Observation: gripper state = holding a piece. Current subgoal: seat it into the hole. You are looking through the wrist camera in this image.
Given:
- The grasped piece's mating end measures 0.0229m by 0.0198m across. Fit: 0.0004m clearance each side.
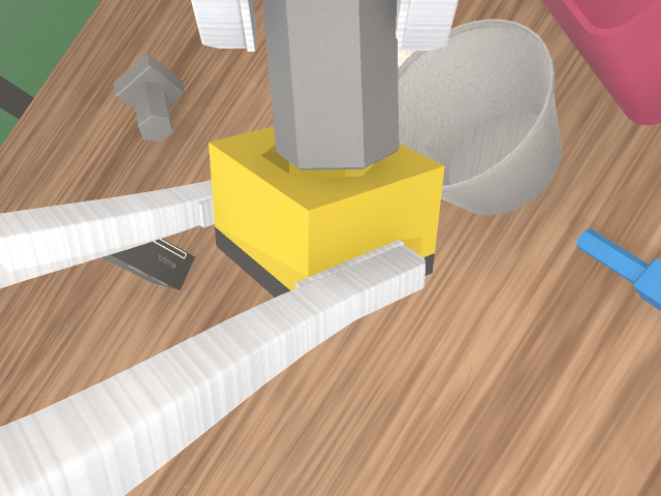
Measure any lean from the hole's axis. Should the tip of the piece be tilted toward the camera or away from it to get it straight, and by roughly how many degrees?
Away from the camera, 7°
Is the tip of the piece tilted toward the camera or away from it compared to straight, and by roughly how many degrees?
Toward the camera, 7°
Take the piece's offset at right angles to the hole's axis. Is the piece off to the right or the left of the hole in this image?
The right
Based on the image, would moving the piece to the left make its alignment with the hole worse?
No
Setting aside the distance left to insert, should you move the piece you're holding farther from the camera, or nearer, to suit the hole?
Farther
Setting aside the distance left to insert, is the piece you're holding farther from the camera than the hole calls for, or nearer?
Nearer
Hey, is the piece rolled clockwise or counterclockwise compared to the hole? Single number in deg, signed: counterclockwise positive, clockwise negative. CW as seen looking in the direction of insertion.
-13
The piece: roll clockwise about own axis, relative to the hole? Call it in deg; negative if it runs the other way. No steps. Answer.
13
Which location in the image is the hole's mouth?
(323, 153)
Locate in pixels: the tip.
(337, 153)
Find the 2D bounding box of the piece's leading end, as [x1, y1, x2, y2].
[281, 138, 392, 170]
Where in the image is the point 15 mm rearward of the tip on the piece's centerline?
(332, 71)
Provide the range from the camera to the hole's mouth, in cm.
13.6 cm
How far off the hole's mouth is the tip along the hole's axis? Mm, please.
2 mm
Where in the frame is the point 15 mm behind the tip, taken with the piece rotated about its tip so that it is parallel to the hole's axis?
(339, 73)
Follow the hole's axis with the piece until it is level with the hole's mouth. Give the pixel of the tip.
(336, 161)
